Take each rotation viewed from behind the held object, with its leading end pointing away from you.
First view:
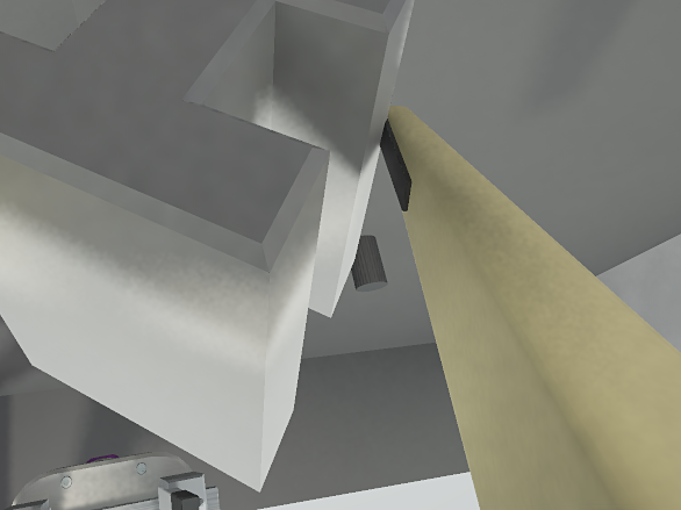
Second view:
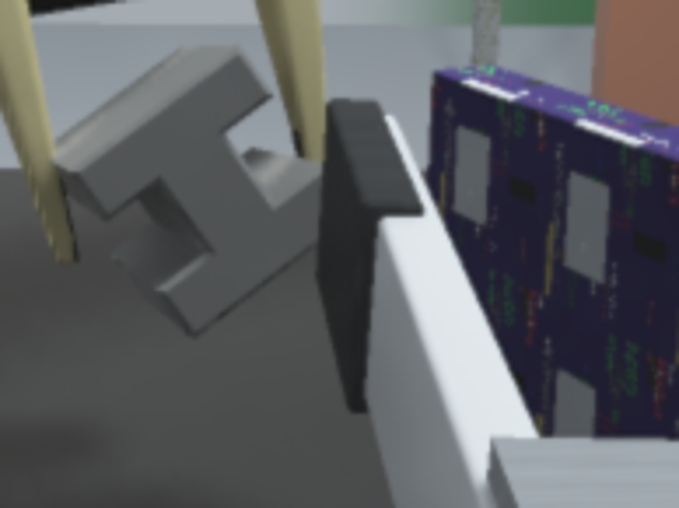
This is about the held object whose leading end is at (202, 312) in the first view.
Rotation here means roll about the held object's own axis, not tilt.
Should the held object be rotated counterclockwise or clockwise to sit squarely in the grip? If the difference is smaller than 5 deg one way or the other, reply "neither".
counterclockwise

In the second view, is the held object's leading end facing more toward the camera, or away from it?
toward
